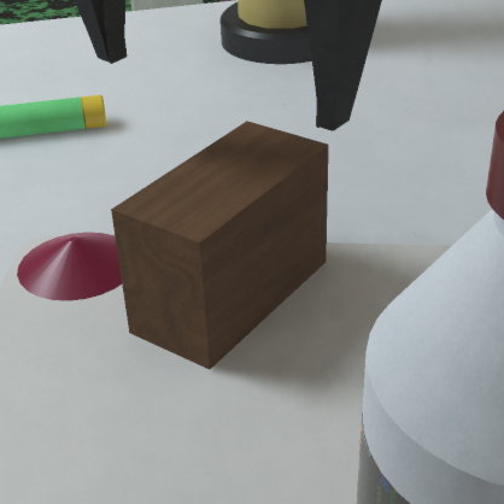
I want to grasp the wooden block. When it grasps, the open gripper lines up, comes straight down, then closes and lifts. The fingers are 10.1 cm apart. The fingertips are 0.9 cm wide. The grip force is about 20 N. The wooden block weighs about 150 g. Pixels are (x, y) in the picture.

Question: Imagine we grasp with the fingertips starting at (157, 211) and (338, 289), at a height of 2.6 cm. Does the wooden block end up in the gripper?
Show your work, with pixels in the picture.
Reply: Way in: clear.
The fingers overlap it by 3.6 cm from their tips.
Width at the pads: 4.3 cm
Once gripped, the pads press on it head-on.
Weight: about 150 g
Center of mass: (229, 238), 0.3 cm horizontally from the middle of where it's gripped
The pads can hold that.
Answer: Yes
